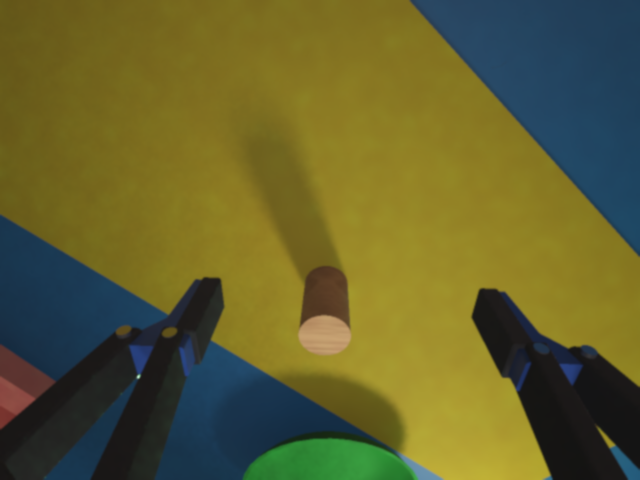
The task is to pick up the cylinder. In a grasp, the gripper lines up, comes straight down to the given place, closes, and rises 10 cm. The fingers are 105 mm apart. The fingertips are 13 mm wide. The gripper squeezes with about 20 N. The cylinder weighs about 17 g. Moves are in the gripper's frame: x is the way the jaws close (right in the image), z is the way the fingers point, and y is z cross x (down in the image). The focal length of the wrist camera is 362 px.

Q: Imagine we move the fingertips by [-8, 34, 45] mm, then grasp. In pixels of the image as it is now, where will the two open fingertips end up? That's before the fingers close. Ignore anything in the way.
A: [236, 294] and [420, 302]

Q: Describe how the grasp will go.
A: It's held firmly, and lifts cleanly.
